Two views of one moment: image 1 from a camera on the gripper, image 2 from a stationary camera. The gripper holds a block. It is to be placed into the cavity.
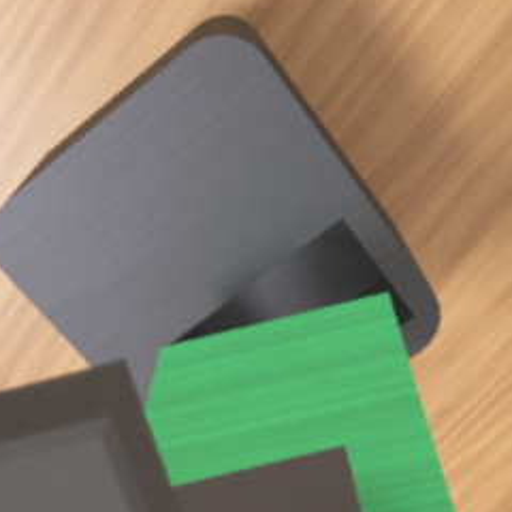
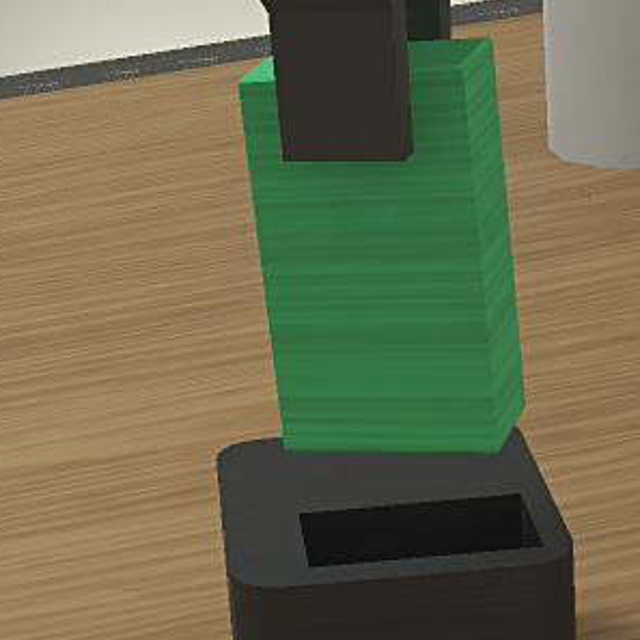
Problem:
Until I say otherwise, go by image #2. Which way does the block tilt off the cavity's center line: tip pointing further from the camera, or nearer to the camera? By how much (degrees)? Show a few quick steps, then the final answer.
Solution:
Tip at (406, 430)
50 mm back along its center line: (378, 178)
If it were straight, that would be at (390, 178)
The difference has a component of 0.6 px further from the camera
At about 1.44 px/mm, that's 0.6 / 1.44 = 0.4 mm
Its rear end leans asin(0.4 / 50) = 0° that way
Answer: 0 degrees

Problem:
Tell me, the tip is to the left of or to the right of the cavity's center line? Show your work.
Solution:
Tip at (406, 430), cavity at (417, 529)
Gap along the axis ≈ 20.4 mm
Pushed straight in, it lands at (411, 527)
Its miss has a component of 5.4 px to the left
Scale that way ≈ 5.21 px/mm
Offset = 5.4 / 5.21 = 1.0 mm
Answer: Left

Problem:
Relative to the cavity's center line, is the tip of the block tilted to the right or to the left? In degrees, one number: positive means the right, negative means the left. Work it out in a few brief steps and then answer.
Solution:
Tip at (406, 430)
50 mm back along its center line: (378, 178)
If it were straight, that would be at (390, 178)
The difference has a component of 12.2 px to the left
At about 5.49 px/mm, that's 12.2 / 5.49 = 2.2 mm
Its rear end leans asin(2.2 / 50) = 3° that way, so its tip points to the right
Answer: 3

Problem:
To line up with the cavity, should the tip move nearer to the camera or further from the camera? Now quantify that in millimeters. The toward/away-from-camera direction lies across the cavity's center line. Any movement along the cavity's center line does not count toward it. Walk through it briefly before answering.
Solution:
Image #2: tip at (406, 430), cavity at (417, 529)
Image #1: tip at (287, 374), cavity at (289, 332)
Let g be the gap along the axis, d the offset away from image #2's camera, and s the offset to the right in image #2
s ≈ -1.0 mm
In image #2 it looks 19.0 mm out along the axis: 0.91 g + 0.41 d = 19.0
In image #1 it looks 7.7 mm out along the axis: 0.4 g - 0.85 d - 0.35 s = 7.7
Solving: g = 20.4 mm, d = 1.0 mm
Answer: Nearer, 1.0 mm

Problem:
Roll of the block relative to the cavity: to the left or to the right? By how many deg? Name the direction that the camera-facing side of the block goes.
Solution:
Left, 22 degrees

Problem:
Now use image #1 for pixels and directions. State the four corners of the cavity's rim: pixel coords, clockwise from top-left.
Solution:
(165, 347), (342, 218), (415, 316), (241, 433)

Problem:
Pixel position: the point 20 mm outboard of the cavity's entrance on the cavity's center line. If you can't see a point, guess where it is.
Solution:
(295, 375)

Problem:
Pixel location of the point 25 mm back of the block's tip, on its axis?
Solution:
(290, 446)

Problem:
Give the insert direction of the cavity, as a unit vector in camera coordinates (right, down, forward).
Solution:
[0.01, -0.45, 0.89]

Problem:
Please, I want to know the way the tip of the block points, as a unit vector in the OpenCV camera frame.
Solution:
[0.05, -0.46, 0.89]

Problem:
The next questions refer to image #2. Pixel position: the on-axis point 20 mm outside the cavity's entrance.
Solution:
(411, 433)

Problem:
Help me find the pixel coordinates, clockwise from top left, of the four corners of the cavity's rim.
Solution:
(298, 513), (520, 493), (544, 546), (309, 567)

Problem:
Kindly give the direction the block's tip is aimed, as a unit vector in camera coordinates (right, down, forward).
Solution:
[0.15, 0.94, 0.31]

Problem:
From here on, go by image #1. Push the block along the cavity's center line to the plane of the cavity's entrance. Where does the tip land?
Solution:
(282, 331)
